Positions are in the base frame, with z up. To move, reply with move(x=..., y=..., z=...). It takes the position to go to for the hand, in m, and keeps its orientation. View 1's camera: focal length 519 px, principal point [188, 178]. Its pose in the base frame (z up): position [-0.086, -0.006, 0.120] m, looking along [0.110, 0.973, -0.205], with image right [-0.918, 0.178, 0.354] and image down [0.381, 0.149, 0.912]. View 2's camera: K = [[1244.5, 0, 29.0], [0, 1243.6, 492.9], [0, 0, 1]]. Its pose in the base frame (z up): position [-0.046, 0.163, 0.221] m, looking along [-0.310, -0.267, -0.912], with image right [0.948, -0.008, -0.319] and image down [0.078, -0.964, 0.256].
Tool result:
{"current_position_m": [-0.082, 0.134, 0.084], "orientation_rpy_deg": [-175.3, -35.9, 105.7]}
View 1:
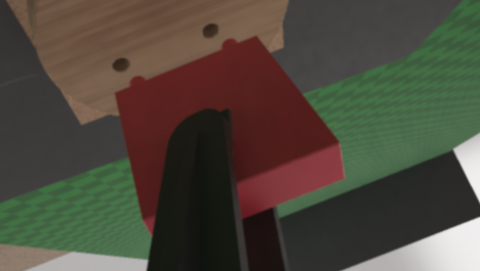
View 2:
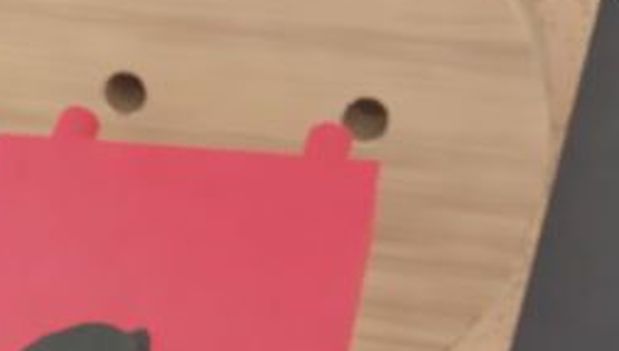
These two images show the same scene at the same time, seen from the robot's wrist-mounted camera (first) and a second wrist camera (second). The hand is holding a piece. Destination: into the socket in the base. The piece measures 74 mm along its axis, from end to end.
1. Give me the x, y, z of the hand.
[-0.082, 0.134, 0.084]
